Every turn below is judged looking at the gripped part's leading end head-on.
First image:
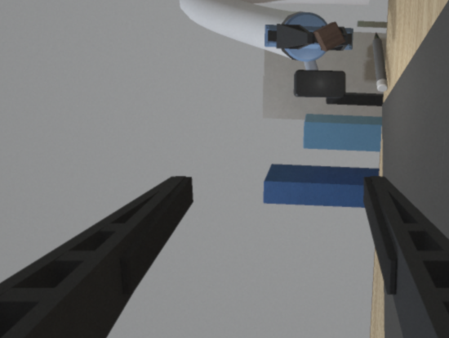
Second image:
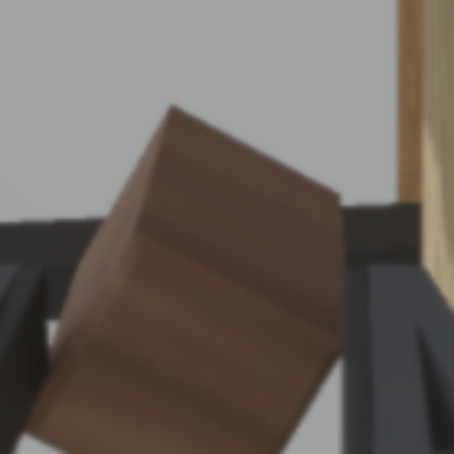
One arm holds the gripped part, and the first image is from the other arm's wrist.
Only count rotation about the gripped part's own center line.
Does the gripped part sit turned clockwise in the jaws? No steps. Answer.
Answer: No
